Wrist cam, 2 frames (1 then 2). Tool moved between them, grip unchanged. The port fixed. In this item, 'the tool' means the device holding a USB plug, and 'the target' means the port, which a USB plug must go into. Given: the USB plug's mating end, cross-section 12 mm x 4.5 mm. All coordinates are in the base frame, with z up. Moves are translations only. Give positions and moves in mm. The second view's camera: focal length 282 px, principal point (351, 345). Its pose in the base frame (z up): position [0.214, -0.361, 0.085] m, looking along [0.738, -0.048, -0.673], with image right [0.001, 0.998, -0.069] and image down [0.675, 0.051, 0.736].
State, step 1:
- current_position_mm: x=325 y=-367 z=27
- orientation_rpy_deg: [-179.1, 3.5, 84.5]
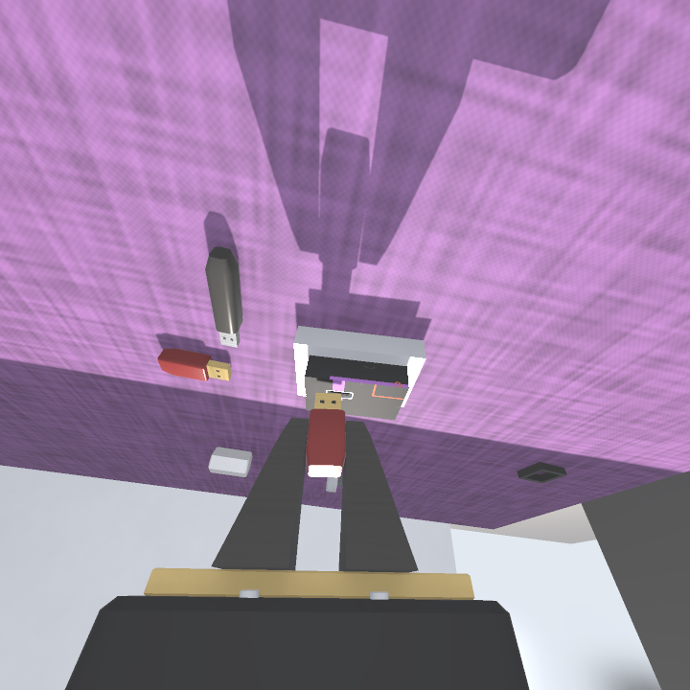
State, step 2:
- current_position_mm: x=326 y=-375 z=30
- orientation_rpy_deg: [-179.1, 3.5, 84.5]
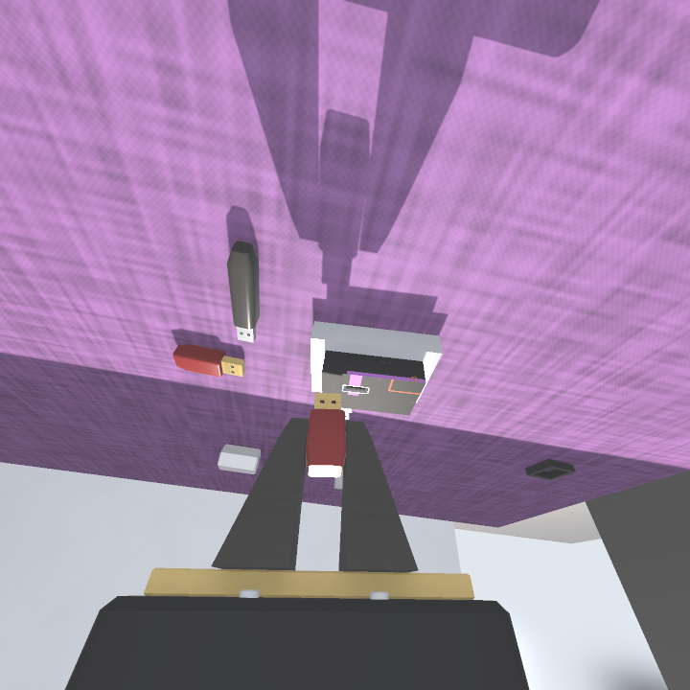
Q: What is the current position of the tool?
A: x=326 y=-375 z=30
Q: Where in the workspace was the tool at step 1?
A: x=325 y=-367 z=27
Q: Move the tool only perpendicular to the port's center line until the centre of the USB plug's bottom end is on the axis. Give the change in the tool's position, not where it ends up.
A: x=4 y=13 z=0
